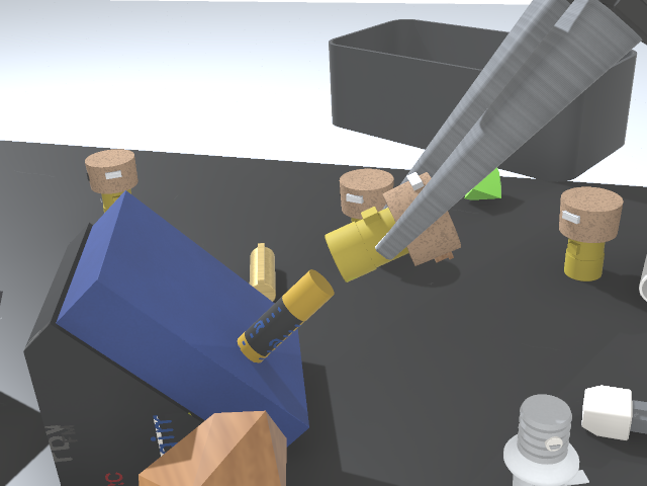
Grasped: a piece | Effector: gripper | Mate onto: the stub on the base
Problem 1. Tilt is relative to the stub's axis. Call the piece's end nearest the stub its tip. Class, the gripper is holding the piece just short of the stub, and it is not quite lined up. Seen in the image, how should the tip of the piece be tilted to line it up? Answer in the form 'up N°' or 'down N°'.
down 19°
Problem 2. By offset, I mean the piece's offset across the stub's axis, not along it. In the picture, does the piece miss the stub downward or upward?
It misses upward in the picture.
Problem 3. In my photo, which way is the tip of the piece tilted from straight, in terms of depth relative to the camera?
Toward the camera
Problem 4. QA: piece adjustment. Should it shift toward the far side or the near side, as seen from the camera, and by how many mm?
Far side, 2 mm
